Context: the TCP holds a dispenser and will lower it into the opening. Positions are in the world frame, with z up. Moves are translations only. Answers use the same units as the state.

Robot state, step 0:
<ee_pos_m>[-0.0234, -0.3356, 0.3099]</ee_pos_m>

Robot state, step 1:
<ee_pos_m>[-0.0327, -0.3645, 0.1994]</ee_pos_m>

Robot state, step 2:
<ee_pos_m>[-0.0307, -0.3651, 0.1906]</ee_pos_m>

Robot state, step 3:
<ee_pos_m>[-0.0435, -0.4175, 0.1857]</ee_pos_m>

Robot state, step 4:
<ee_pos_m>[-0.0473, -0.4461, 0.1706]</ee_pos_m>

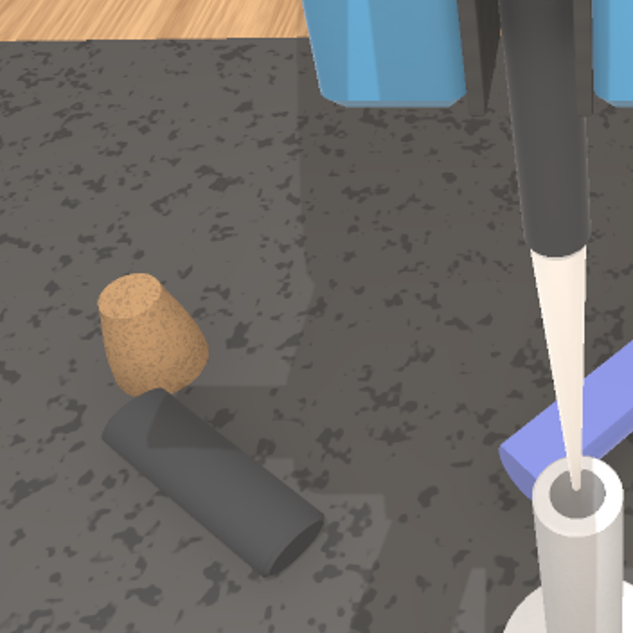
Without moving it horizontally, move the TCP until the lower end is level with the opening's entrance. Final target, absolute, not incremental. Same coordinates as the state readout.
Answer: [-0.0473, -0.4461, 0.1704]
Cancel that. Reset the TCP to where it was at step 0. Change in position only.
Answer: [0.0239, 0.1105, 0.1393]
